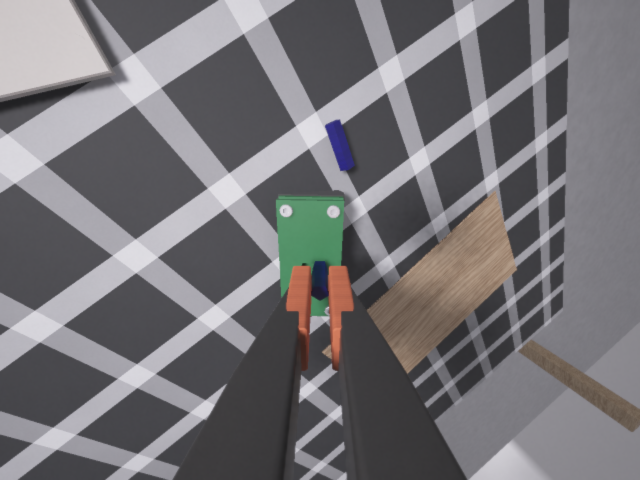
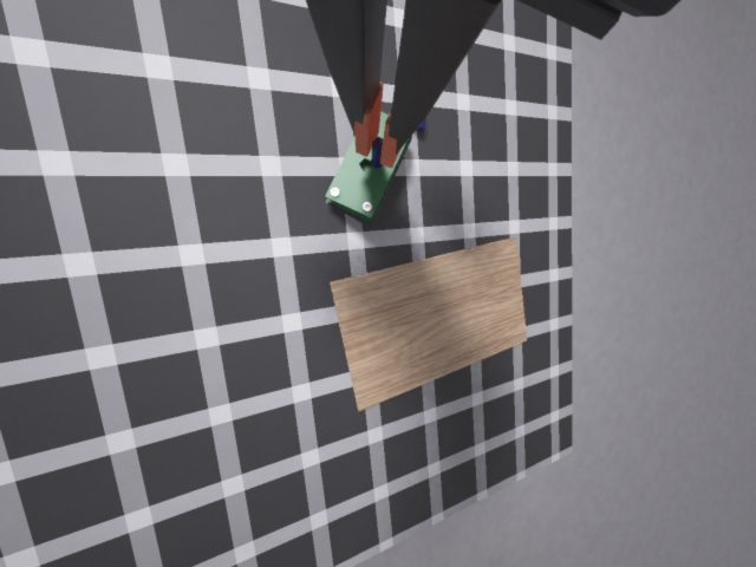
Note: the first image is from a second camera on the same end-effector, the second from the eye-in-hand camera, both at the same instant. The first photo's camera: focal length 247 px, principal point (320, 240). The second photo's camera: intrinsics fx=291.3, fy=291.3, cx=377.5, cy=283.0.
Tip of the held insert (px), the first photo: (320, 266)
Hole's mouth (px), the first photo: (307, 269)
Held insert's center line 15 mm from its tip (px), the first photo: (320, 280)
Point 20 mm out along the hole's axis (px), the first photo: (305, 288)
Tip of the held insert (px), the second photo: (377, 162)
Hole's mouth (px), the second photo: (366, 164)
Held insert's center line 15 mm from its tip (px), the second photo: (378, 152)
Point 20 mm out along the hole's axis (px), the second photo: (365, 150)
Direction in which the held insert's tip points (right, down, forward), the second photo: [-0.05, 0.06, 1.00]
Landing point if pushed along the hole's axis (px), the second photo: (377, 164)
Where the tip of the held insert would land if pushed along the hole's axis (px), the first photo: (320, 264)
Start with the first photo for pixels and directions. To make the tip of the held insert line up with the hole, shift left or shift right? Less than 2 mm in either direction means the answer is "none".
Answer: Left
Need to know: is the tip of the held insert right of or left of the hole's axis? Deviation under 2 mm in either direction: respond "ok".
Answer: Right
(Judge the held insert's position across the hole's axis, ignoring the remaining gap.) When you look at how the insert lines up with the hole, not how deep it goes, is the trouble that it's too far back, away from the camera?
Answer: No
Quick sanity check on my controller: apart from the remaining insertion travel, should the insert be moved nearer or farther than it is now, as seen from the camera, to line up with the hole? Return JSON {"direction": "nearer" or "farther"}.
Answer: {"direction": "farther"}
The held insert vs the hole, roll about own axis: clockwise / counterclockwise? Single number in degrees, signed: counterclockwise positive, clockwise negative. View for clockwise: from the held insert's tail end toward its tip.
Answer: 1
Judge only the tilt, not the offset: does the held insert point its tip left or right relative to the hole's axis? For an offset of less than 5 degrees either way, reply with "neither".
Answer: neither
